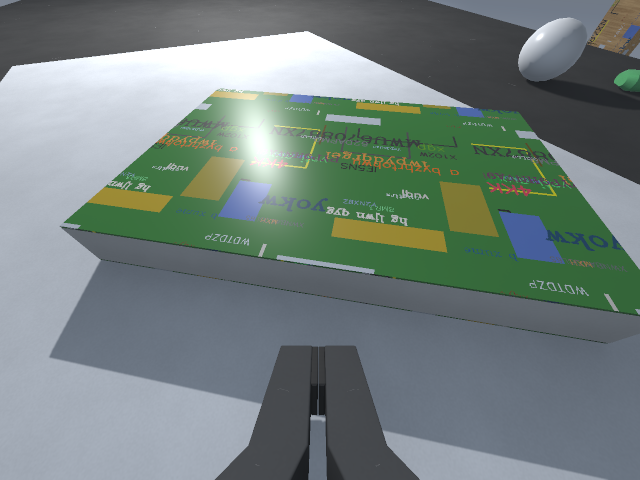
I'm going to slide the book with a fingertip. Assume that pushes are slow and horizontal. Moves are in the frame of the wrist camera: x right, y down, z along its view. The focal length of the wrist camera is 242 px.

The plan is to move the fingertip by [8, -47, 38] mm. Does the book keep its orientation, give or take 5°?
Yes.

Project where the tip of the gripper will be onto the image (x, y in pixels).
[335, 221]

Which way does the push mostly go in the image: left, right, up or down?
up

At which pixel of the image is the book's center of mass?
[346, 172]

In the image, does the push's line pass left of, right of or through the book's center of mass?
Through it

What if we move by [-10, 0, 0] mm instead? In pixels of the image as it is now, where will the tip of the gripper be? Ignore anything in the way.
[288, 359]

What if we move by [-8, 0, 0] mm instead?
[294, 359]
